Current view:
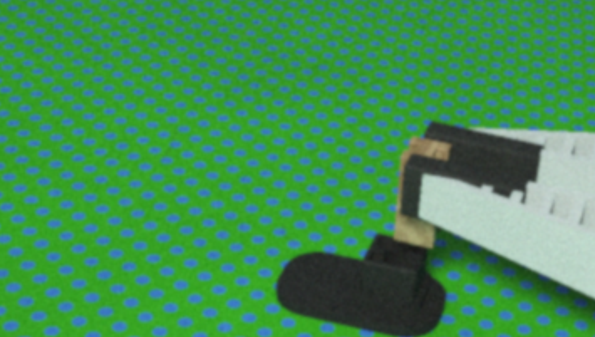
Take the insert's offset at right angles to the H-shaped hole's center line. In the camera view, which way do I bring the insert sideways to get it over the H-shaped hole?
To the left
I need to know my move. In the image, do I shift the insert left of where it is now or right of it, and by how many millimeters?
Left of it, 6.0 mm
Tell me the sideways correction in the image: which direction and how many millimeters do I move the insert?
Left, 6.0 mm
